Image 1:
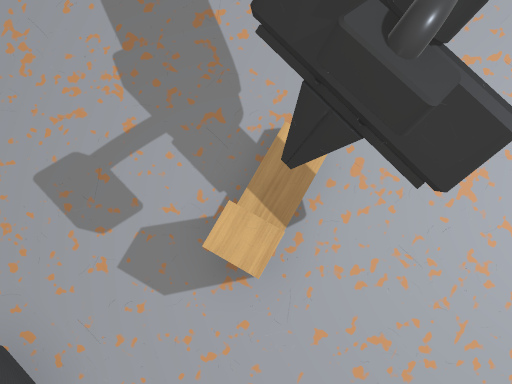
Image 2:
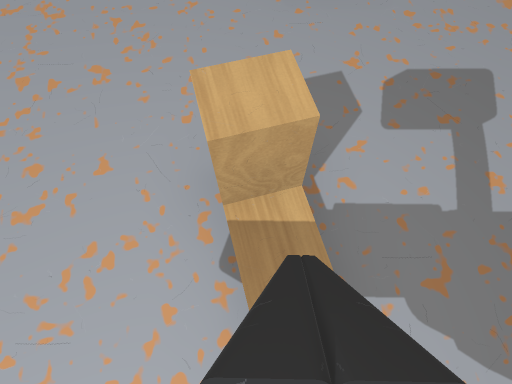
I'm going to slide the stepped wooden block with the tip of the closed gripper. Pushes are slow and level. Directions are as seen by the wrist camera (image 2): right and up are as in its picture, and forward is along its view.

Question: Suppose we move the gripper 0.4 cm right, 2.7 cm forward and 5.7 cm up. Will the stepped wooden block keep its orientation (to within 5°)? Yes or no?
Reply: No

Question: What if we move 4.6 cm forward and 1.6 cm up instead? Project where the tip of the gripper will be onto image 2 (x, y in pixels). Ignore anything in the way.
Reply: (287, 212)

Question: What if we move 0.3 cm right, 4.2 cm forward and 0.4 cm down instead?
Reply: (294, 255)

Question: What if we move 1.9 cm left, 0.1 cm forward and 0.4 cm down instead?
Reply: (242, 280)
